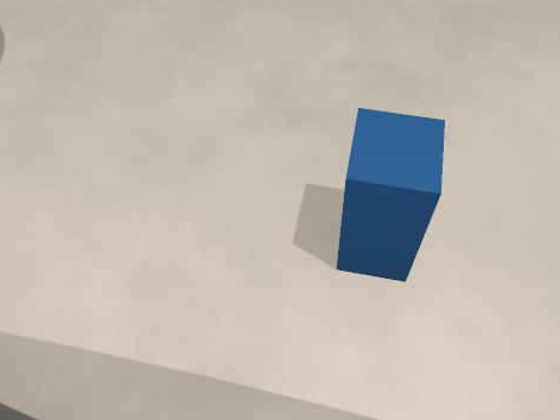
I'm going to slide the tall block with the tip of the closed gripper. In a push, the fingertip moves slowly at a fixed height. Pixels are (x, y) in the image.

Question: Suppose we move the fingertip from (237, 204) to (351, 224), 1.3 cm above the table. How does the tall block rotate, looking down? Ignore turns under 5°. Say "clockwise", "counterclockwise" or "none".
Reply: none
